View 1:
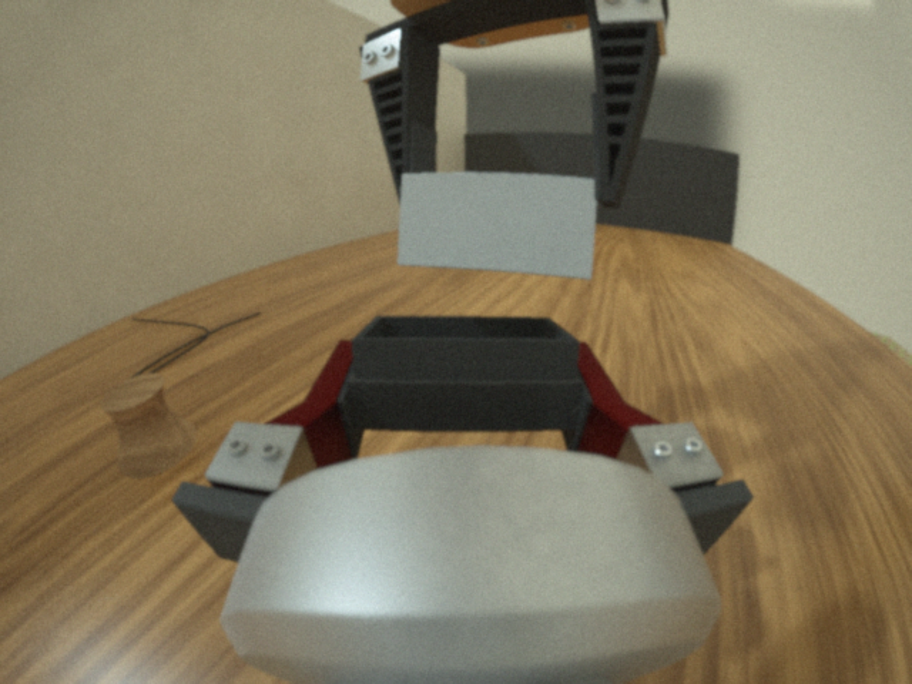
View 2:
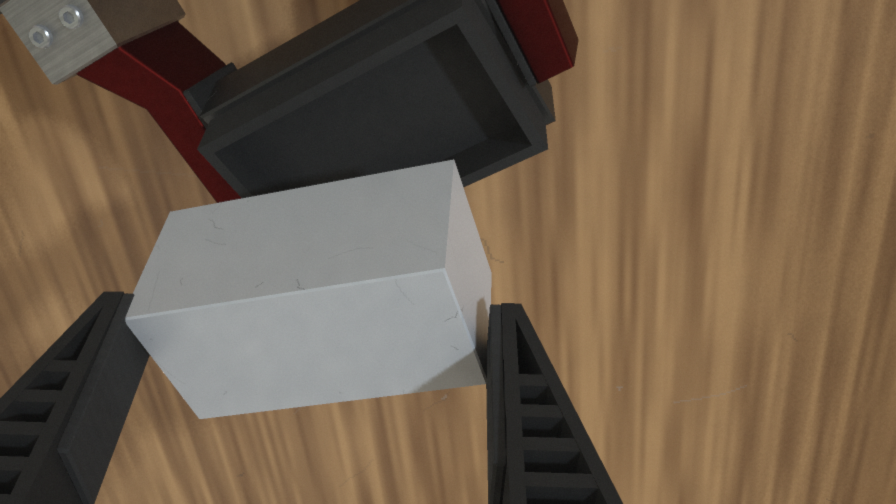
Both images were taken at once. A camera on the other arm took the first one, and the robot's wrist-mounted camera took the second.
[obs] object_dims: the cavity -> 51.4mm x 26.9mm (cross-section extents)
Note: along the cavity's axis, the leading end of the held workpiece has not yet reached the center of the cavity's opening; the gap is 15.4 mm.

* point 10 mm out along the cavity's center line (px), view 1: (465, 290)
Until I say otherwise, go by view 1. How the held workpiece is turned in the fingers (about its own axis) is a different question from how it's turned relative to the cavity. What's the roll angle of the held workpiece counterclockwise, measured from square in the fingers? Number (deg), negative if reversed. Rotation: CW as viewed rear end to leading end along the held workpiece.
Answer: 16
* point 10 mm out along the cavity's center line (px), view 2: (365, 182)
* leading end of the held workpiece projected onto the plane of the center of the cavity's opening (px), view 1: (496, 322)
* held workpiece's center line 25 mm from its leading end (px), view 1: (502, 183)
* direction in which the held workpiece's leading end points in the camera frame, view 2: [0.06, -0.68, 0.73]
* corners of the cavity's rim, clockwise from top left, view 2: (213, 153), (456, 23), (532, 145), (302, 250)
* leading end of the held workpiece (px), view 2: (334, 241)
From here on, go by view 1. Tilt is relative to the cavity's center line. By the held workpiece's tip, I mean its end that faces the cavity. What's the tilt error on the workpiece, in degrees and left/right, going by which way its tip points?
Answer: 2° left
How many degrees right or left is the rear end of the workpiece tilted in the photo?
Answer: 2° right.
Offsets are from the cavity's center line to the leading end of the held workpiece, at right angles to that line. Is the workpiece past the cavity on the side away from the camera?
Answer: Yes
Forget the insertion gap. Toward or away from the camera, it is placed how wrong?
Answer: Too far away from the camera
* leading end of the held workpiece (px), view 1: (497, 269)
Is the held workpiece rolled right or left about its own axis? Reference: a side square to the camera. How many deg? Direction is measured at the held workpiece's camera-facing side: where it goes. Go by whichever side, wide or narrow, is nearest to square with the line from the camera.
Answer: left, 8 deg
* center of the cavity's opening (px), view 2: (371, 149)
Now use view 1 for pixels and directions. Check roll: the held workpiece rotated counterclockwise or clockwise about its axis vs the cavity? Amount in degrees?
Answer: clockwise, 15 deg
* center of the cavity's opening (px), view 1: (464, 326)
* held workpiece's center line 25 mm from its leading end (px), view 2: (308, 352)
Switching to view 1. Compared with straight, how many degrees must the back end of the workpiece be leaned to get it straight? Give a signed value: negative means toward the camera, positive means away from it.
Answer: -2°
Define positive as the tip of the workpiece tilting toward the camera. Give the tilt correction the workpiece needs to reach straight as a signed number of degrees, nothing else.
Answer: -2
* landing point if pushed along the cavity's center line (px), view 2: (345, 188)
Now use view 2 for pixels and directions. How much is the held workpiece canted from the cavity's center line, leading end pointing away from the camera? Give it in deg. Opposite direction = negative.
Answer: -3
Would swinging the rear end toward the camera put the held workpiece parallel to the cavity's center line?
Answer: yes
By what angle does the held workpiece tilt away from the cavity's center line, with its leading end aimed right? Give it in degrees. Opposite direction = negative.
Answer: 1
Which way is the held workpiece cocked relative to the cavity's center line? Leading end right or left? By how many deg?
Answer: right, 1 deg
